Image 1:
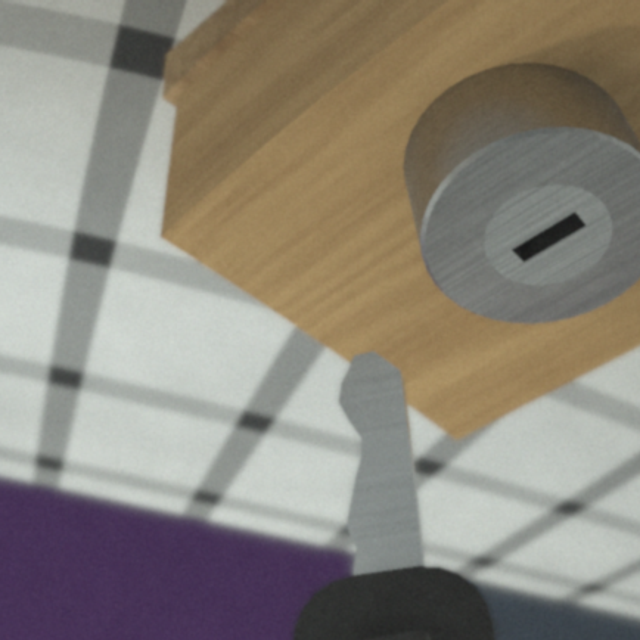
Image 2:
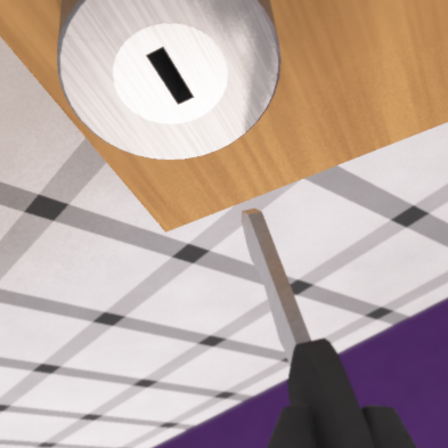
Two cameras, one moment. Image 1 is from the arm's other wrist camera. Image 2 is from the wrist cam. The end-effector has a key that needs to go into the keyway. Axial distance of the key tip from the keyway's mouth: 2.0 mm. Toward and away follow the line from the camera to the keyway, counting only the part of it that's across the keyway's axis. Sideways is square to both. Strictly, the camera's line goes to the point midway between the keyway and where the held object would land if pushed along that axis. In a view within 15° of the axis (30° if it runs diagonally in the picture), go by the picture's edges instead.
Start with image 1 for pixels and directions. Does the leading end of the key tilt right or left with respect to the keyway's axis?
right
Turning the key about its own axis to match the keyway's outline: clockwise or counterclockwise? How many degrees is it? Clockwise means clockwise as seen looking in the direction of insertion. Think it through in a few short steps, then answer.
Across its leading end, its midline runs from (356, 359) to (376, 355)
Matched to the keyway, that would run from (358, 361) to (374, 353)
So it's rolled about 25° clockwise
Answer: counterclockwise, 25°
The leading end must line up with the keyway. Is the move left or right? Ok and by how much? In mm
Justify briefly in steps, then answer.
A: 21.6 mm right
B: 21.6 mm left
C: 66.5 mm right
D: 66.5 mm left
Leading end at (366, 357), keyway at (548, 237)
Gap along the axis ≈ 2.0 mm
Pushed straight in, it lands at (364, 344)
Its miss has a component of 204.2 px left
Scale that way ≈ 9.44 px/mm
Offset = 204.2 / 9.44 = 21.6 mm
Answer: A
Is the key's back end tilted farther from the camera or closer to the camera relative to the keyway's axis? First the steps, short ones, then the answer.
If it were straight, the key would be seen about 48° from end-on
It's seen about 59° from end-on
Its back end leans 59 - 48 = 11° farther from the camera, so its leading end points closer to the camera
Answer: farther
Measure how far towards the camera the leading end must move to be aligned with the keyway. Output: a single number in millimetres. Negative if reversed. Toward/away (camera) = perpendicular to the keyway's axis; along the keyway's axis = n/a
10.4
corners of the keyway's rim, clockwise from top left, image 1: (511, 249), (575, 211), (586, 225), (523, 262)
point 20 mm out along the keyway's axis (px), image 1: (600, 390)
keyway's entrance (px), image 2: (170, 76)
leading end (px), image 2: (248, 214)
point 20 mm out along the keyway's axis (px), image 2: (178, 201)
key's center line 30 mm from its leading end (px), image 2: (315, 396)
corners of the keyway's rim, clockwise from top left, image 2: (145, 54), (163, 45), (194, 97), (177, 105)
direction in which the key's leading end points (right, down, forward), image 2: [-0.25, -0.84, 0.48]
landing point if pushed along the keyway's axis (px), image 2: (246, 204)
